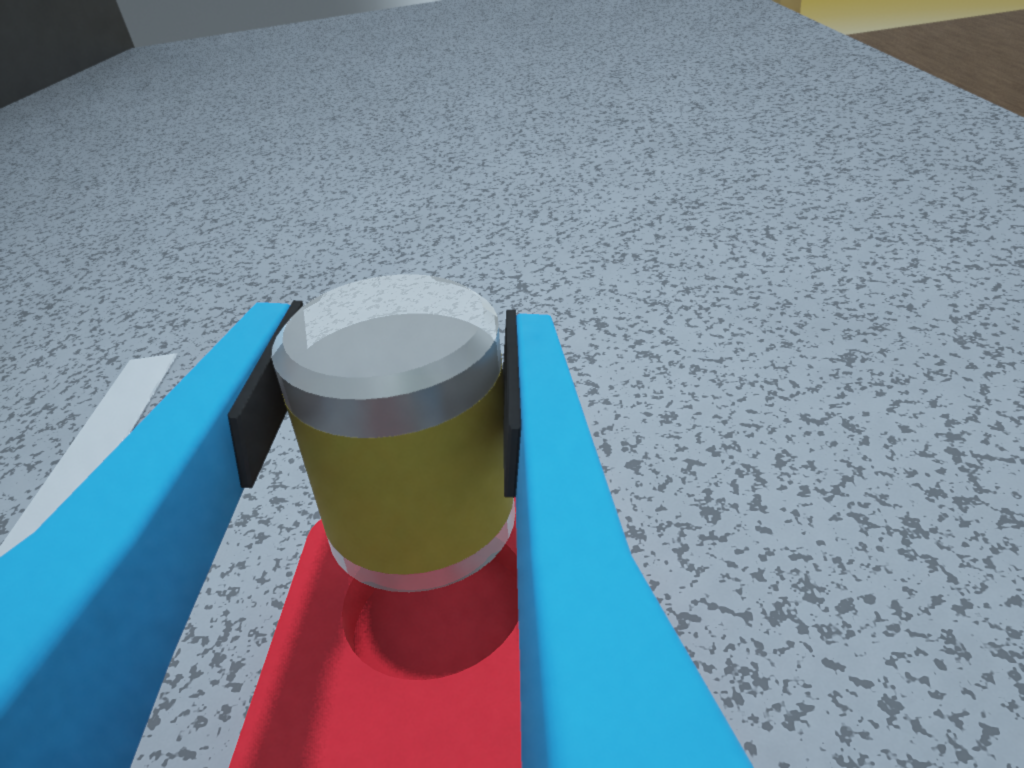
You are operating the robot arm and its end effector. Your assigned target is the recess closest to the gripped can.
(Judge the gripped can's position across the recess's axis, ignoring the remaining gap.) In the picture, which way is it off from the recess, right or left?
right

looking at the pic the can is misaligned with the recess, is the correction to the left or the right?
to the left

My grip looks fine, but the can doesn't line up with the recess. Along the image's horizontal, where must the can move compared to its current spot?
To the left of it.

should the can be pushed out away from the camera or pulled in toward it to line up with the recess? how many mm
pushed out away from the camera, 6.1 mm

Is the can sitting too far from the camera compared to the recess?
No

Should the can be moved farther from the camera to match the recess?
Yes

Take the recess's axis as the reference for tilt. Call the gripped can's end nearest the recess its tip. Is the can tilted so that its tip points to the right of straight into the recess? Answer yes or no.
no
